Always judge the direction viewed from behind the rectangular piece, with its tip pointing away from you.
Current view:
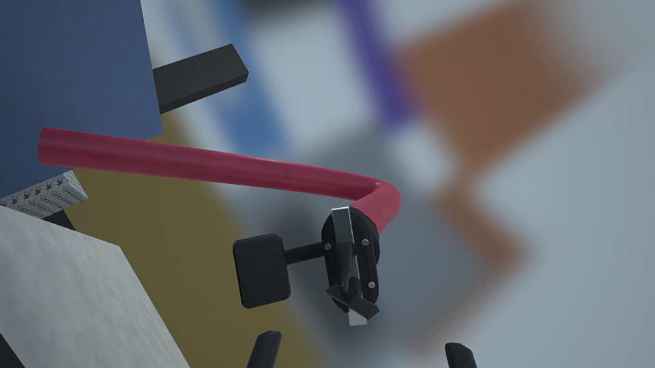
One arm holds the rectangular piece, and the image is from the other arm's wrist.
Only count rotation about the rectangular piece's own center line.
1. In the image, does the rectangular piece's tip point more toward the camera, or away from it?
Toward
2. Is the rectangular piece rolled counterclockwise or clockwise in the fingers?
Clockwise
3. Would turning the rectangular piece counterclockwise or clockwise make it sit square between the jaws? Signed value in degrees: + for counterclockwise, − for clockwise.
17
